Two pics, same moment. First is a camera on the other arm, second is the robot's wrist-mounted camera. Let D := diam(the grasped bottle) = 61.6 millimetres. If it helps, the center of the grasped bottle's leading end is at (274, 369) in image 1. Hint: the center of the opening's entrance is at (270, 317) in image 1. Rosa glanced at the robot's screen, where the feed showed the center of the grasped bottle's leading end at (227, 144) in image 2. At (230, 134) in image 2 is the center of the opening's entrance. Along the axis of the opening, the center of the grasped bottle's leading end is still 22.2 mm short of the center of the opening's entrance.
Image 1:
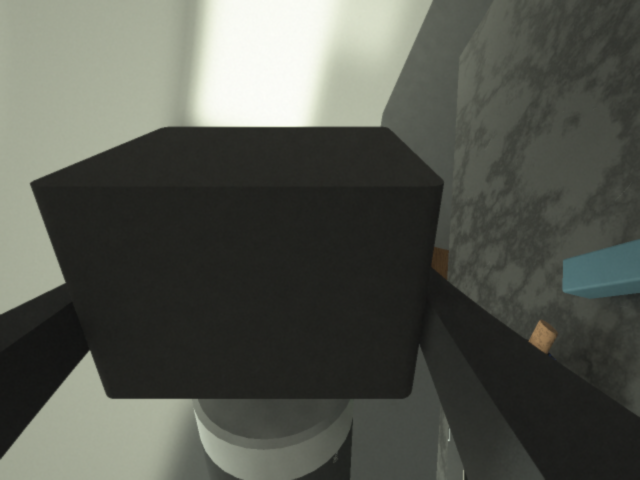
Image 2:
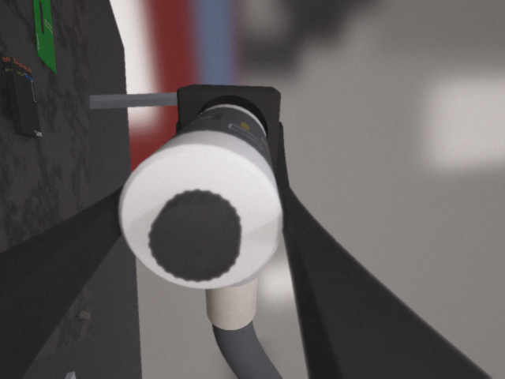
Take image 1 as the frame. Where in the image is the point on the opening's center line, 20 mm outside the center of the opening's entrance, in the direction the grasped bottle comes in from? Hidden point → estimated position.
(273, 358)

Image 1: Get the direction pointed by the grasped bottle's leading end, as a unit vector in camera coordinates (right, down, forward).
[-0.01, -0.90, -0.44]

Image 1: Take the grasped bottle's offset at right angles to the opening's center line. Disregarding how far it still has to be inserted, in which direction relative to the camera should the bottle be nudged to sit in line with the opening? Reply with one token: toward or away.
away

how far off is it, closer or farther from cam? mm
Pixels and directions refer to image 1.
closer, 4 mm

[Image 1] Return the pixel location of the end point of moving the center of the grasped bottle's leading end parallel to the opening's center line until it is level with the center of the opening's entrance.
(271, 323)

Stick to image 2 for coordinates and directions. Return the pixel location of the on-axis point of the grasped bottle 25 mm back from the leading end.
(224, 153)

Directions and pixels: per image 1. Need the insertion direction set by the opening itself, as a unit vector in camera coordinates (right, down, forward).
[0.00, -0.90, -0.44]

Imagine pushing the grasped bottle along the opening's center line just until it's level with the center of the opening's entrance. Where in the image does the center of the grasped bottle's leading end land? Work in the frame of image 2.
(229, 138)

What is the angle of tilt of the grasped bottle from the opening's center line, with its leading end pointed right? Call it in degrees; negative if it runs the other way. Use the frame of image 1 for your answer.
0

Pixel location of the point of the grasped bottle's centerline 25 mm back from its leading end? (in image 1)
(278, 414)

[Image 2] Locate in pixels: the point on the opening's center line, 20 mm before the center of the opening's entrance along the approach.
(228, 139)

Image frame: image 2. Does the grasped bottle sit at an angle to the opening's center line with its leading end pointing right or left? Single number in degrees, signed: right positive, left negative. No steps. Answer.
0
